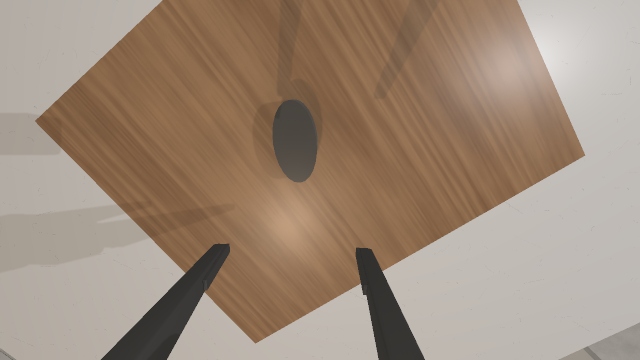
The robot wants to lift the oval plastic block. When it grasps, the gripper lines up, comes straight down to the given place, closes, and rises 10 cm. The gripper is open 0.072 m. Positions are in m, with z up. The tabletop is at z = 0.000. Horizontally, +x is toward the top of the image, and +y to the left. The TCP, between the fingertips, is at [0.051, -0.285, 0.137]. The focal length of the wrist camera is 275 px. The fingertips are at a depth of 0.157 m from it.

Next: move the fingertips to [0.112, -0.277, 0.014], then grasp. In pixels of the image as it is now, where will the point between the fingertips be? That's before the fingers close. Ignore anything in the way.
[296, 121]

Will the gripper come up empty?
No.

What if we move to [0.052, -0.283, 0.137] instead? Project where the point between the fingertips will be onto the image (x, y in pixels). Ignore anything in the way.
[289, 248]

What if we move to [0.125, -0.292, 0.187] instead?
[291, 132]
